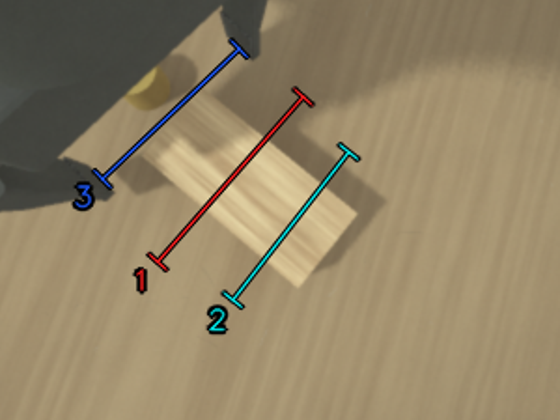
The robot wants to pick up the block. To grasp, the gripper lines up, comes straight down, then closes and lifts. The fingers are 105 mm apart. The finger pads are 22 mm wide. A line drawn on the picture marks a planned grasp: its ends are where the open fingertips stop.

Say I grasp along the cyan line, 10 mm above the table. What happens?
It's held firmly, and lifts cleanly.
